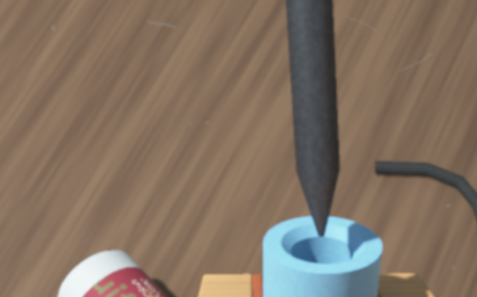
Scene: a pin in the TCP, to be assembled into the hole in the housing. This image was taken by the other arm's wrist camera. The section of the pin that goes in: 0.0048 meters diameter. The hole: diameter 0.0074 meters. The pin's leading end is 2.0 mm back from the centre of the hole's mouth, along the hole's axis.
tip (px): (321,236)
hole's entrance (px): (322,243)
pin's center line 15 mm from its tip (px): (314,95)
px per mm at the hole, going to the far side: 4.1
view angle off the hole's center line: 62 deg
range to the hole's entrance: 8.9 cm
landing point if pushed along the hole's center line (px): (320,251)
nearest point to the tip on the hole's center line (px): (323,227)

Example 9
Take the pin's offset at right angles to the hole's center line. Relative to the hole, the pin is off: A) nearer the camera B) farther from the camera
A

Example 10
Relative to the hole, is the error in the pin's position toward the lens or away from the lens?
Toward the lens

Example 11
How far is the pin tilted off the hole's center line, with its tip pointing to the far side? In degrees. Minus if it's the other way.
-18

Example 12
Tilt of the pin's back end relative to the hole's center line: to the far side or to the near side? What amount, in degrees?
18 deg to the far side
